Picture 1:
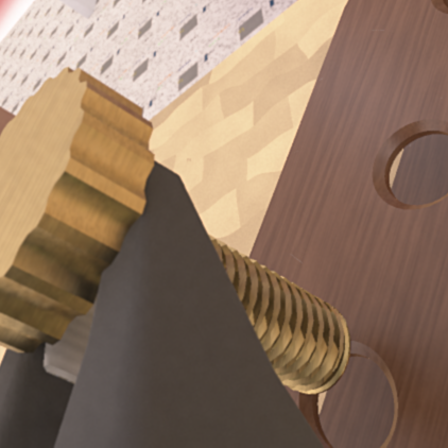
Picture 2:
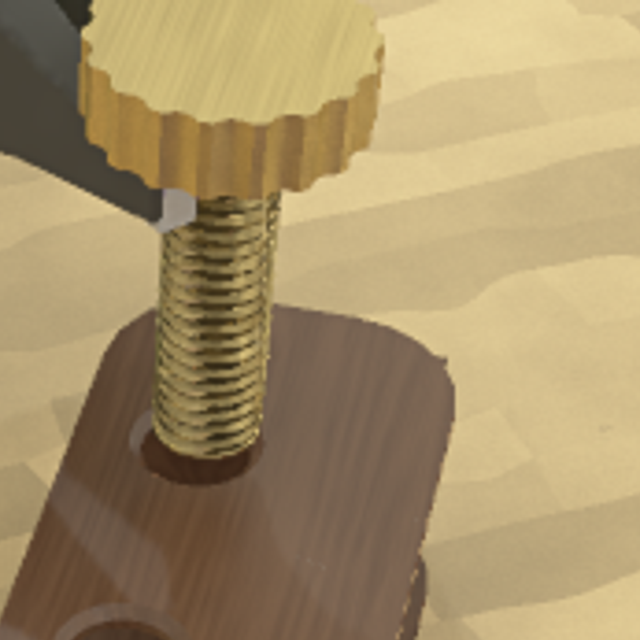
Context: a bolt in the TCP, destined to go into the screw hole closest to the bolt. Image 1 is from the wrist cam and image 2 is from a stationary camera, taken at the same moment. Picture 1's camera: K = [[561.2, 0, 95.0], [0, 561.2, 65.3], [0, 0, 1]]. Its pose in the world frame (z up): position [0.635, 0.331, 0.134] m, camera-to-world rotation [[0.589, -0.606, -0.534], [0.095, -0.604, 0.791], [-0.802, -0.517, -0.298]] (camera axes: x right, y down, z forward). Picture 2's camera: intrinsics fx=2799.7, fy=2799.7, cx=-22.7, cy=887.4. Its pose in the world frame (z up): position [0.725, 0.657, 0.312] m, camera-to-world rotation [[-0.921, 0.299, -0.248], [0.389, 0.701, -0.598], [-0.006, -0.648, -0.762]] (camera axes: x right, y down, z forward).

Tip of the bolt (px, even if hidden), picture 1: [314, 346]
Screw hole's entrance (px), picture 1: [344, 399]
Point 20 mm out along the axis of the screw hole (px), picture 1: [262, 358]
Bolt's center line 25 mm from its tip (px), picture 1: [209, 290]
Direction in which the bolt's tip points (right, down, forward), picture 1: [0.80, 0.52, 0.30]
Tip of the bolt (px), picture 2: [206, 426]
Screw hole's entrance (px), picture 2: [196, 441]
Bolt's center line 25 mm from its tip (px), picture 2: [215, 285]
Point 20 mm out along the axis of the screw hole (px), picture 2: [204, 333]
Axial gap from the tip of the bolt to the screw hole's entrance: 7.9 mm
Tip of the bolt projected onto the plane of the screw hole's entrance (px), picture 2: [203, 468]
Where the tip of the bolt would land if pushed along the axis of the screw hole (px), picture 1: [344, 363]
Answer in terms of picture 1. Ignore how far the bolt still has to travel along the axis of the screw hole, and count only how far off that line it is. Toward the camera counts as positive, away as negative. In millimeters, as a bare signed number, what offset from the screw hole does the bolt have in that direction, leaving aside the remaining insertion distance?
-2.2
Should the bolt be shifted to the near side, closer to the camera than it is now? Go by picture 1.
Yes
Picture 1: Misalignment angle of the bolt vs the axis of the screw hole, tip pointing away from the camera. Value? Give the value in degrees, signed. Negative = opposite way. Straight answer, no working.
0.2
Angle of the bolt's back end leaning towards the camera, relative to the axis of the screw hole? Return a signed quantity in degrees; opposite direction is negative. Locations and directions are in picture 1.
0.2
